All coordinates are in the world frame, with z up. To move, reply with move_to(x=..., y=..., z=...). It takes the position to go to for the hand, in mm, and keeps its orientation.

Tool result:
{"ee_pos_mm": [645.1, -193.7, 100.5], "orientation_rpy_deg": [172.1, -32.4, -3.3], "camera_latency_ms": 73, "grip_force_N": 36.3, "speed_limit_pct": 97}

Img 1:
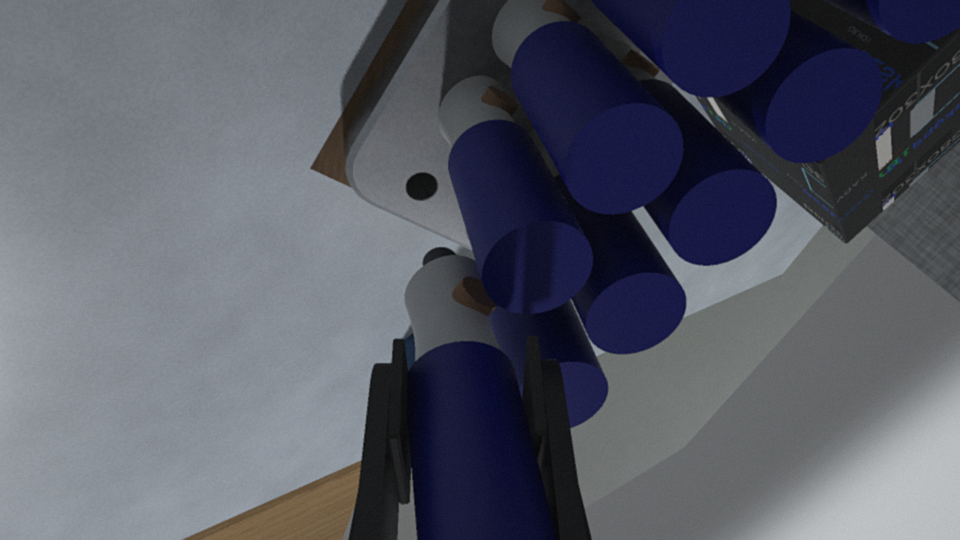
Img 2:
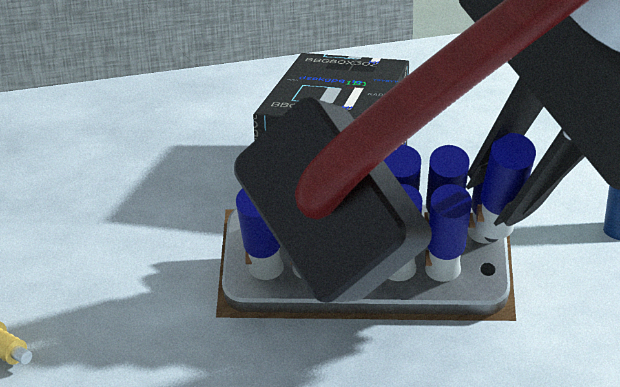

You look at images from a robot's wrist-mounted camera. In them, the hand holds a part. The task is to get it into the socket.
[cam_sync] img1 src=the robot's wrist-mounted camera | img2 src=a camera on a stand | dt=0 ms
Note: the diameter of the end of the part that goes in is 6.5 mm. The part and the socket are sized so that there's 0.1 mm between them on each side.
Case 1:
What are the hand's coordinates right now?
[645.1, -193.7, 100.5]
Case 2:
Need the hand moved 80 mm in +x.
move_to(x=725.1, y=-193.7, z=100.5)
